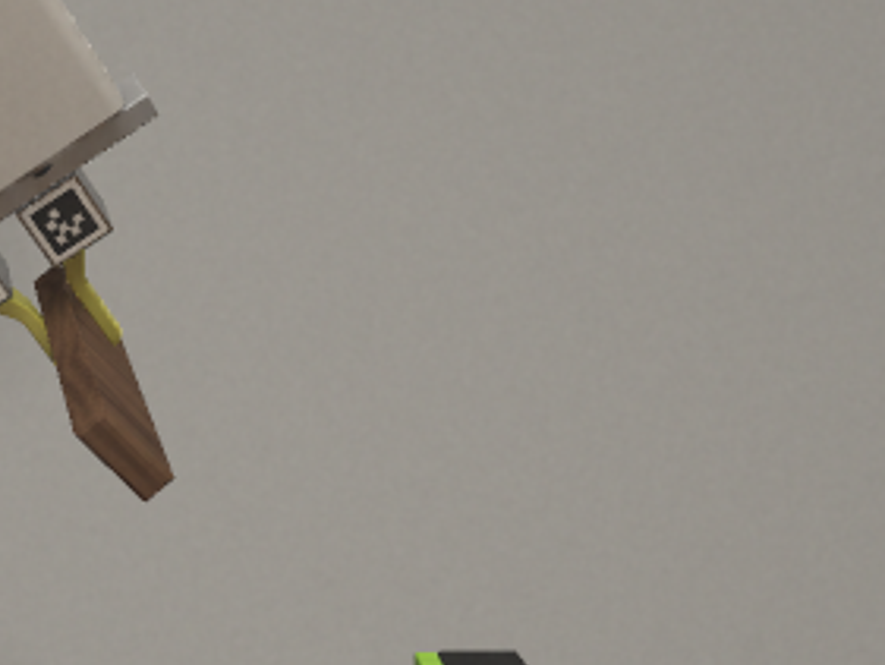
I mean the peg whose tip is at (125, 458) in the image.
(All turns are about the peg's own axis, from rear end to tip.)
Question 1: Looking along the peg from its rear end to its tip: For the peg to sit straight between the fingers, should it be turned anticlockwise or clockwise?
Anticlockwise
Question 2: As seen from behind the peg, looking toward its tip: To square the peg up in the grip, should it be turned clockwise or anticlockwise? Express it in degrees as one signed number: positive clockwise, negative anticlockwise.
-8
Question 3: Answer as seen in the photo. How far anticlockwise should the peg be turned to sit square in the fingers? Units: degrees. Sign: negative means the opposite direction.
-8
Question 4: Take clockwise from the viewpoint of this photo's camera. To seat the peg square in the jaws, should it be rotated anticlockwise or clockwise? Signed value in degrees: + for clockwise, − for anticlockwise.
8
